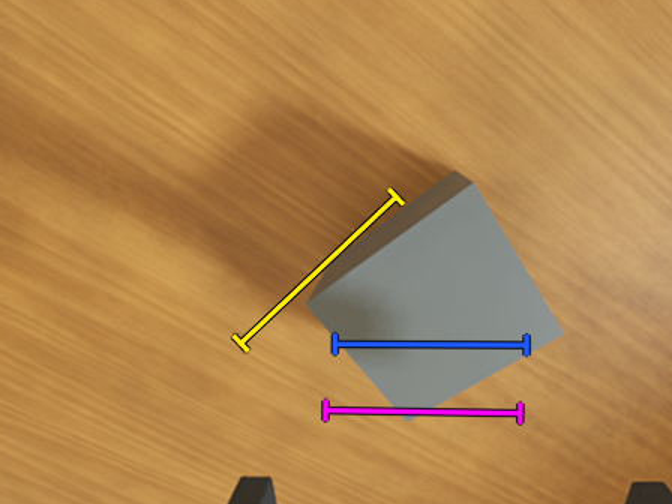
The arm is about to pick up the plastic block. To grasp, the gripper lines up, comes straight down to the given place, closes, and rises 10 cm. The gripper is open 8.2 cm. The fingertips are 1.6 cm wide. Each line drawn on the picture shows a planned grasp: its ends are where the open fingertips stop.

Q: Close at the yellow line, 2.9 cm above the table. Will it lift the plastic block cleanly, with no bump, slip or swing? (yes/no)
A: no
